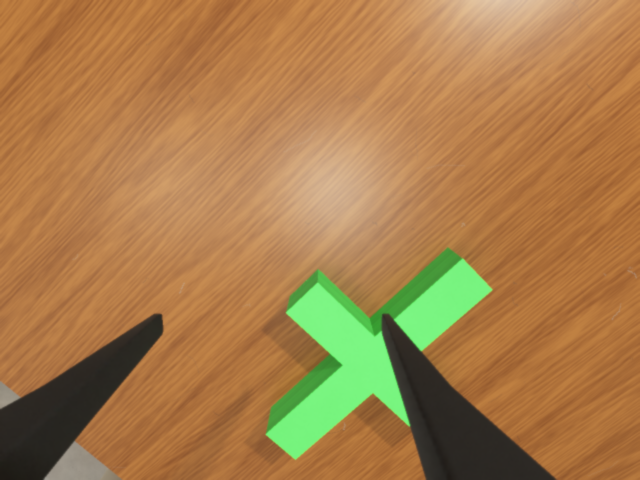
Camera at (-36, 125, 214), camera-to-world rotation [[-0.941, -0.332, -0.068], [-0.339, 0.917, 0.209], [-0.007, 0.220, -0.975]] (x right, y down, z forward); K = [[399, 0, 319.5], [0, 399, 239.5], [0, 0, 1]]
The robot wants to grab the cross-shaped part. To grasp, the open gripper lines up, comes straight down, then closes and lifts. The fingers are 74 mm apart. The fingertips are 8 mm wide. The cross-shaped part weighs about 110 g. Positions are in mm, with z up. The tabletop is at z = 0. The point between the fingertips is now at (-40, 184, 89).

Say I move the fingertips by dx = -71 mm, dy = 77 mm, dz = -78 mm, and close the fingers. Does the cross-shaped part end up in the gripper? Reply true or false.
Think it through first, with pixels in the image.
Open fingertips: (298, 420) and (425, 420)
Their height above the table: 10 mm
Way in: a finger hits the cross-shaped part at (293, 441).
Answer: false
